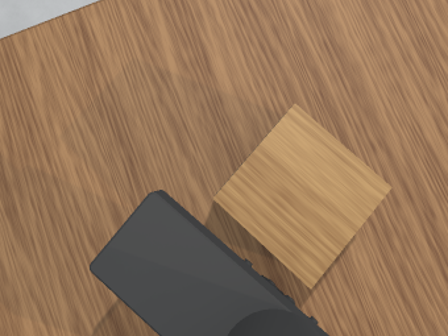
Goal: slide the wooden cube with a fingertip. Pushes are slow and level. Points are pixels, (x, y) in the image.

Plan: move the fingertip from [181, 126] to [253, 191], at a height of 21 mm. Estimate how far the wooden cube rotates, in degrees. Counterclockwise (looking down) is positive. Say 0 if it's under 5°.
13
